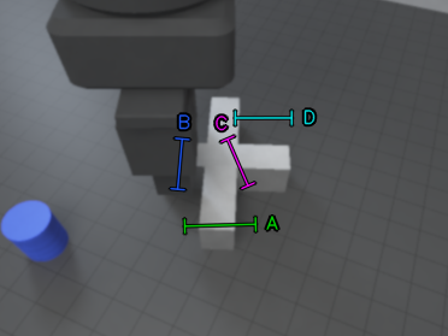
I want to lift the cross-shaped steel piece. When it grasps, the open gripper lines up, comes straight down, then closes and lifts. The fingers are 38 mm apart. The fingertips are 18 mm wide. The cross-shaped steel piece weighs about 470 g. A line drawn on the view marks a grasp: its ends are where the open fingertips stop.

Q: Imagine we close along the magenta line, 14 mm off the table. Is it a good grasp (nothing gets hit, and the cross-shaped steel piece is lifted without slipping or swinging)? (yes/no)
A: no
